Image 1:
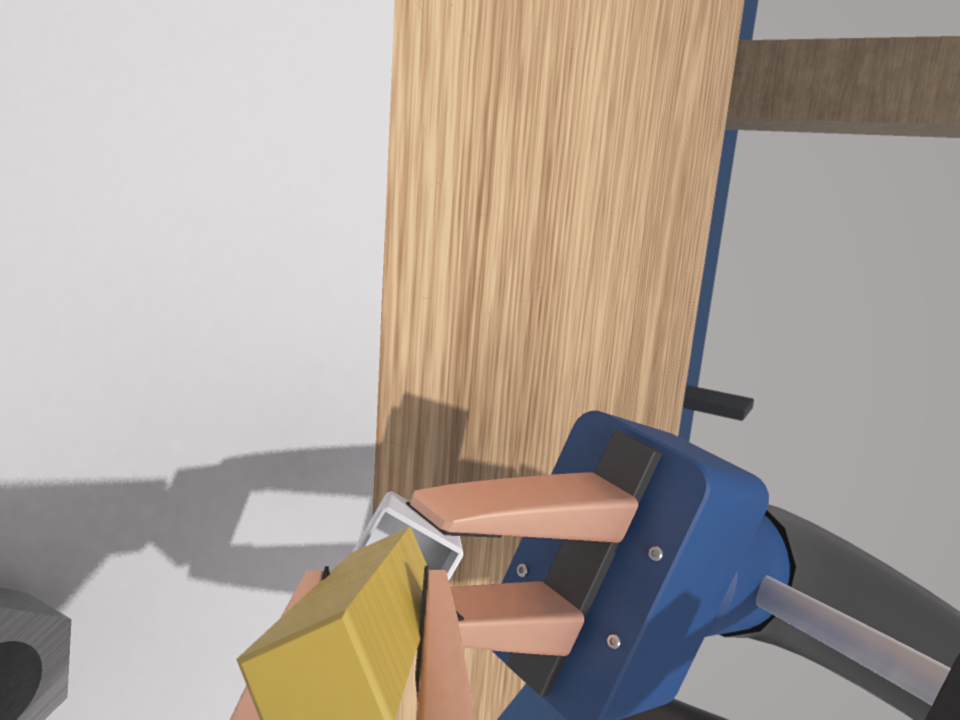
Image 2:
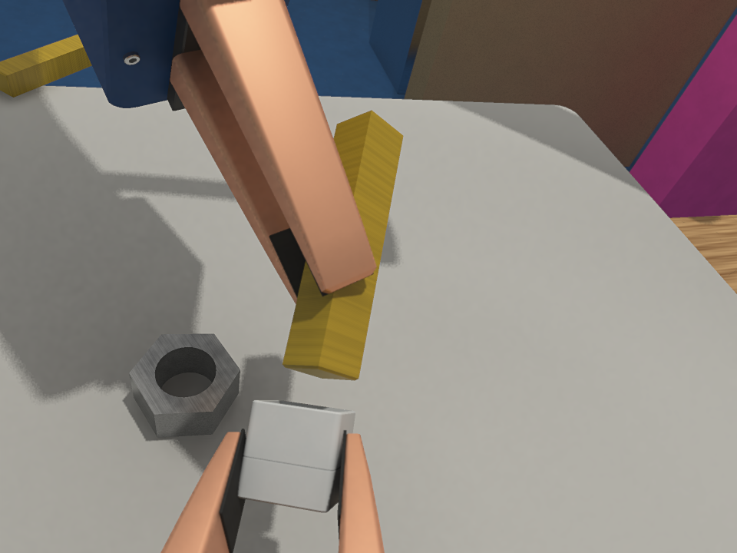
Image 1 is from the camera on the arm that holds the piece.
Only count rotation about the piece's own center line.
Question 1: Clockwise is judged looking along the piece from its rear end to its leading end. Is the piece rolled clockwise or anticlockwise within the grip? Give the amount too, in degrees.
Anticlockwise, 24°
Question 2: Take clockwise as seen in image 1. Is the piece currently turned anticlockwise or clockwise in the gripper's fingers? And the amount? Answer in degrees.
Anticlockwise, 24°
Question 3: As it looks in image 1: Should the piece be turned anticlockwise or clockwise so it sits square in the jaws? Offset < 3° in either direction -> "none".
Clockwise
